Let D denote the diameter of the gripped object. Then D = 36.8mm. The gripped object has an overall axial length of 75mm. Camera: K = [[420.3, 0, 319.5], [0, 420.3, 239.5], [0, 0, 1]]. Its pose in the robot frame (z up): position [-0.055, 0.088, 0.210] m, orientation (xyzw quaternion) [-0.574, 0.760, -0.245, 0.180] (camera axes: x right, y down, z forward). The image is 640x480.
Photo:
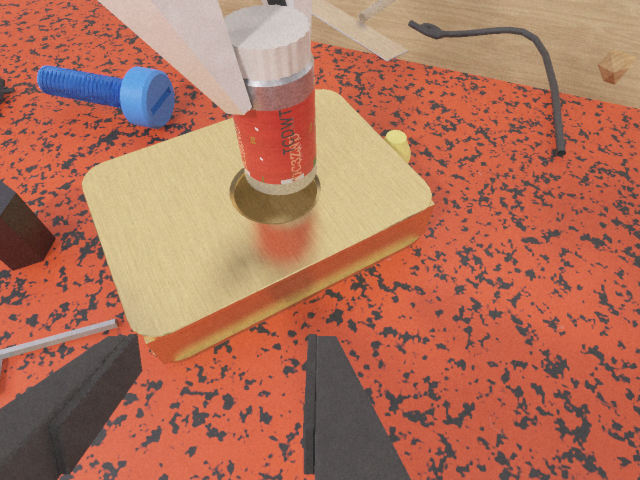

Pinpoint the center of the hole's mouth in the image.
x=275, y=188
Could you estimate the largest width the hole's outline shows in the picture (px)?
84
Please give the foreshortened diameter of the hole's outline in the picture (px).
62
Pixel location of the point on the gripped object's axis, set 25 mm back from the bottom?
x=276, y=132
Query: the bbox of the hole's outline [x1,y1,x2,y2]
[233, 159, 316, 220]
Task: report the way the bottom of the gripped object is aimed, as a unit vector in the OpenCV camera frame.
[0.01, 0.61, 0.80]
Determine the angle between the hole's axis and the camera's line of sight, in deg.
42.7
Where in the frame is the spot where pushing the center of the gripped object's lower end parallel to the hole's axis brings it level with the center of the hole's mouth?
x=282, y=180
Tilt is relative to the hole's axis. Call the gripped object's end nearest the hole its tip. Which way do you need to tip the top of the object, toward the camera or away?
toward
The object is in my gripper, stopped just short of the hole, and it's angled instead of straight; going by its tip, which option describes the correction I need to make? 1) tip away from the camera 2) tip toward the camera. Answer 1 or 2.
1
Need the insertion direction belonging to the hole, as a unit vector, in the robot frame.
[0.00, 0.00, -1.00]
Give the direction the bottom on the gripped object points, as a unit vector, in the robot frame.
[-0.04, -0.01, -1.00]
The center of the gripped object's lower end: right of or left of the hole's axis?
Right
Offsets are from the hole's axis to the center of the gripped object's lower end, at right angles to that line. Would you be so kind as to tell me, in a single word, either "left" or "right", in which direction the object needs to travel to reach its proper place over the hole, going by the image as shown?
left
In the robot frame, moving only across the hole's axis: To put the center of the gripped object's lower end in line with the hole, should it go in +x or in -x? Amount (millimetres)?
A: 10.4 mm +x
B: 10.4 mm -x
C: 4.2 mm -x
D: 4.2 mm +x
C
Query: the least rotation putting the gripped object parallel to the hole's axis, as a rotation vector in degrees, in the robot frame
[1, -2, 0]
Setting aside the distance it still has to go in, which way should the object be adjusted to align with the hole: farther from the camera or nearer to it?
Nearer
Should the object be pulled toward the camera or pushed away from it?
pulled
